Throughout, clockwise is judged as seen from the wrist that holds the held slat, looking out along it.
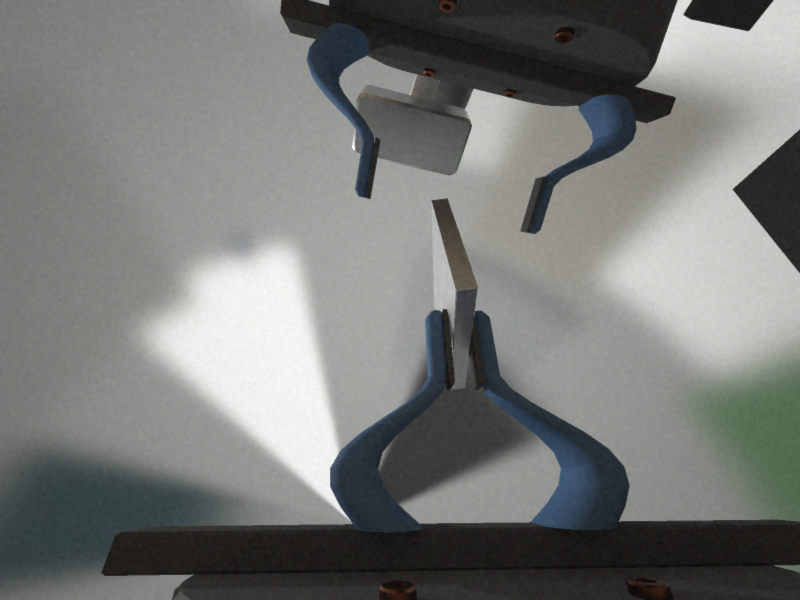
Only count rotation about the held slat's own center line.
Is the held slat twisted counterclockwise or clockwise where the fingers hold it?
counterclockwise
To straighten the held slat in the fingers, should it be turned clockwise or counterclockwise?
clockwise
